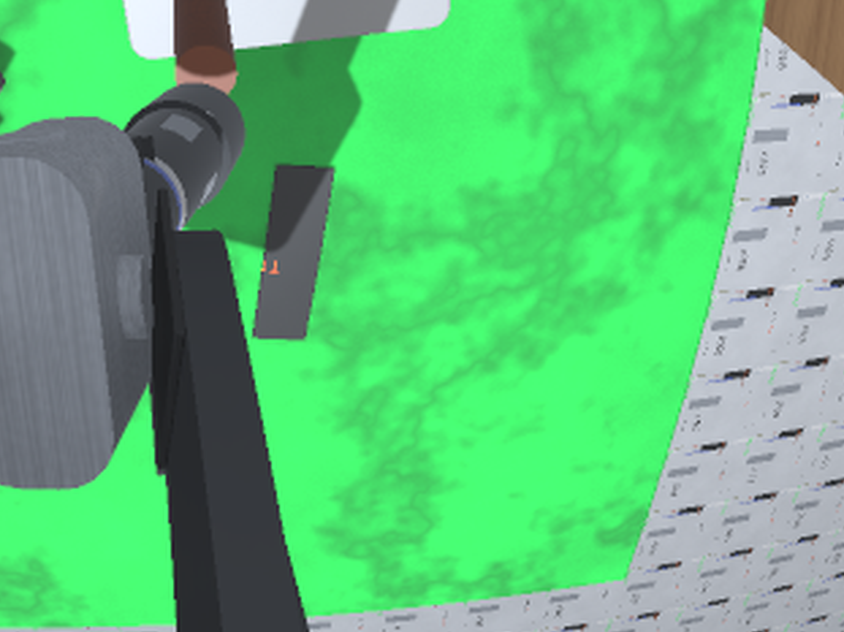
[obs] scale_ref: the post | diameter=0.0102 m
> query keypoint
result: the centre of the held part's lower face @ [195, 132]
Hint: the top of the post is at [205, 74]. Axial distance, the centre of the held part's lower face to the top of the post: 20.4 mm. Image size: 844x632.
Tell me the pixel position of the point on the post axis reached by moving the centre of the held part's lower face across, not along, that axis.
[210, 132]
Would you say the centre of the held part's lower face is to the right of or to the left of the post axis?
Left
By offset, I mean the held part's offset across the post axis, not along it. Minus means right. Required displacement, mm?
-2 mm
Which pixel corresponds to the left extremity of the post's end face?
[174, 76]
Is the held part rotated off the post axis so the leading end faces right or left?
Right
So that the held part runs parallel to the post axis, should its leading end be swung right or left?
Left
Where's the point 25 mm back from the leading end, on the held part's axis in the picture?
[164, 166]
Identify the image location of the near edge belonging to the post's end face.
[204, 45]
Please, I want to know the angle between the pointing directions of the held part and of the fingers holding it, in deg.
30.6
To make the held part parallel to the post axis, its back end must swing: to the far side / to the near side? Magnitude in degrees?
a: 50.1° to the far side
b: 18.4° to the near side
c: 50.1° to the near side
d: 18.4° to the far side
d
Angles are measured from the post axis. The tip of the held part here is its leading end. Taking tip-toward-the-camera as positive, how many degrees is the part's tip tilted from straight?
-18.4 degrees
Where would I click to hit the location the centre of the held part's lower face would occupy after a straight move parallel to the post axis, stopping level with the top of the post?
[192, 73]
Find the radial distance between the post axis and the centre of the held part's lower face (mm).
2
